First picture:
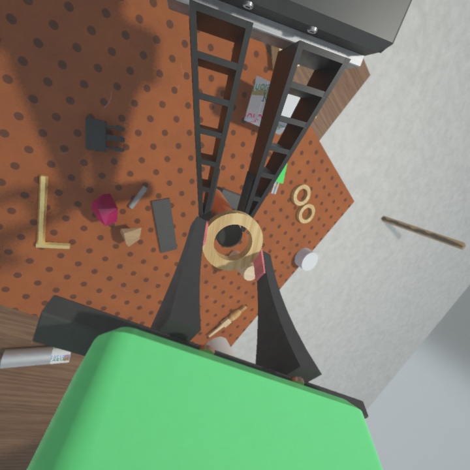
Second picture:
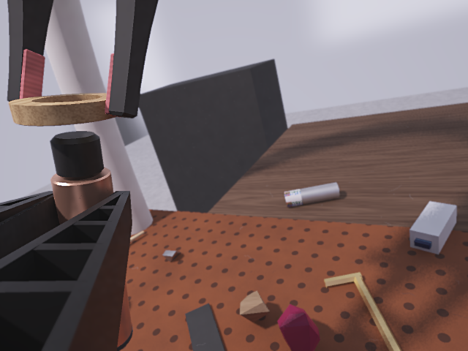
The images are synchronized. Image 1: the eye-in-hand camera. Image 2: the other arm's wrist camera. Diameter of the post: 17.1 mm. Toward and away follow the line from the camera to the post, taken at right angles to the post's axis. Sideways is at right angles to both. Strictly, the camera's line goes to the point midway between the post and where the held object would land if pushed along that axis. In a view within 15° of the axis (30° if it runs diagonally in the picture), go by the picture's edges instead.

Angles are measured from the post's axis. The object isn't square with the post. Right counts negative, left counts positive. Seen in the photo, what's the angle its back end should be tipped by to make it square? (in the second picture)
-2°

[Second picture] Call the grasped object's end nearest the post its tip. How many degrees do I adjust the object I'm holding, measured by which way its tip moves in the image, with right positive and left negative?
-2°

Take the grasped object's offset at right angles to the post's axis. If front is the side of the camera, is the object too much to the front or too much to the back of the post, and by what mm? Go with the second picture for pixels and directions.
Too much to the front, 1.4 mm.
